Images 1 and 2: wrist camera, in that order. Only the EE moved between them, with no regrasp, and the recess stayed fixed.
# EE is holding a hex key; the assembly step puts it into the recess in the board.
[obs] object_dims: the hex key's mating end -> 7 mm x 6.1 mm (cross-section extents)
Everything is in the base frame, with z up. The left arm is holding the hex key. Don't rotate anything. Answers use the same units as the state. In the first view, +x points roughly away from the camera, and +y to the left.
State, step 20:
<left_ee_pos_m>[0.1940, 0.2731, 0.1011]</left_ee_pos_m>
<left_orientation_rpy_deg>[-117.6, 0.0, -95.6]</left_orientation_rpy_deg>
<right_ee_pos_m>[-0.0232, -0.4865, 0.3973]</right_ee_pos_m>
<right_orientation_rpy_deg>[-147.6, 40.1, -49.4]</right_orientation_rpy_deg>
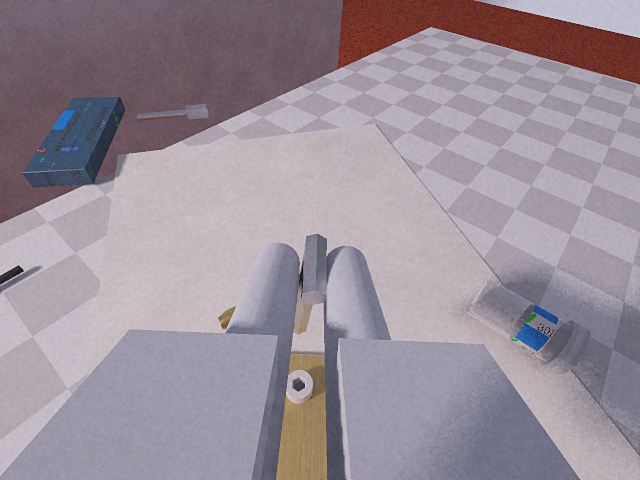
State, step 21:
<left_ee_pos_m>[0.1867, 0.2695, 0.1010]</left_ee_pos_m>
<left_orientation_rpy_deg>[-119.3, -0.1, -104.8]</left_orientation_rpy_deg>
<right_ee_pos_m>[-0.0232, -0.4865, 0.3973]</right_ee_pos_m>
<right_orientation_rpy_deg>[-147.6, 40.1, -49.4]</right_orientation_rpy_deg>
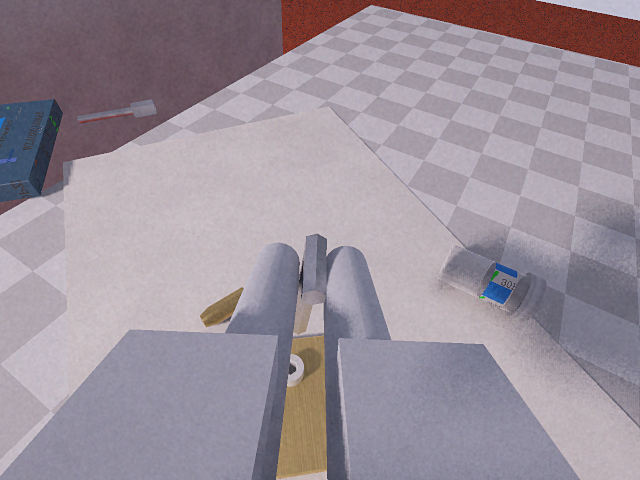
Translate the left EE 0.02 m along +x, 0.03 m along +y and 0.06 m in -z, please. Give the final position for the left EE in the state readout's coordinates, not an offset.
[0.2067, 0.2995, 0.0410]
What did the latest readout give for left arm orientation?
[-119.3, -0.1, -104.8]
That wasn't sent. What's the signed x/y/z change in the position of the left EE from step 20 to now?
[-0.0073, -0.0036, -0.0001]
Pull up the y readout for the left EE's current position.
0.2695 m
